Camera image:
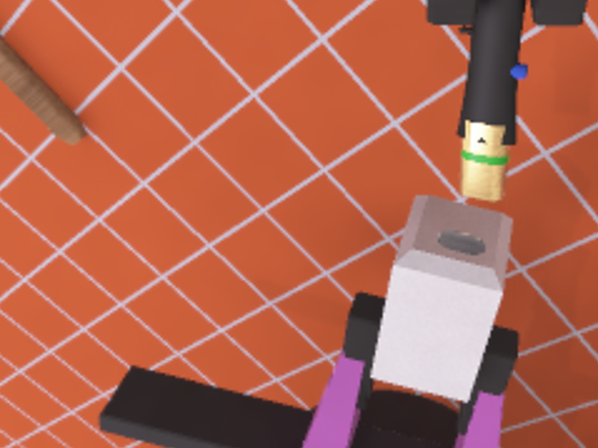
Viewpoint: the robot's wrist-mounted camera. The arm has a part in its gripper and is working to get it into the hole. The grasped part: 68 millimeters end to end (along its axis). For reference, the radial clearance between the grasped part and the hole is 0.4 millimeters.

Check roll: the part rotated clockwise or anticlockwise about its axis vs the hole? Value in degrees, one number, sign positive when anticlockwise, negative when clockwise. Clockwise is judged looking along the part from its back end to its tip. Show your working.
Across its tip, its midline runs from [459, 189] to [503, 198]
Matched to the hole, that would run from [458, 191] to [504, 196]
So it's rolled about 13° clockwise
Answer: -13
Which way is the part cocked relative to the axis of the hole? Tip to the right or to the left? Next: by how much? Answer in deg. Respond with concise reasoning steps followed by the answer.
Tip at [481, 193]
20 mm back along its center line: [492, 71]
If it were straight, that would be at [511, 81]
The difference has a component of 21.1 px to the left
At about 6.78 px/mm, that's 21.1 / 6.78 = 3.1 mm
Its back end leans asin(3.1 / 20) = 9° that way, so its tip points to the right
Answer: Right, 9°
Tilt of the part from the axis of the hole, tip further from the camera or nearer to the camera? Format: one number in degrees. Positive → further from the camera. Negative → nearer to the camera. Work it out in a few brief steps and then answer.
If it were straight, the part would be seen about 57° from end-on
It's seen about 65° from end-on
Its back end leans 65 - 57 = 8° further from the camera, so its tip points nearer to the camera
Answer: -8
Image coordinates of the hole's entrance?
[461, 242]
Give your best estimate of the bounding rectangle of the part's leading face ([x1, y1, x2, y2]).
[458, 185, 504, 201]
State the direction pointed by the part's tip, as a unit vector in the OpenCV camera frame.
[-0.04, 0.87, 0.48]
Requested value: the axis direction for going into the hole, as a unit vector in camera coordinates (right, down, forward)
[-0.17, 0.77, 0.61]
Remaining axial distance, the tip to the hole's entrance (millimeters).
12.2 mm
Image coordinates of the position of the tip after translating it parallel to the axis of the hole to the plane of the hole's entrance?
[465, 251]
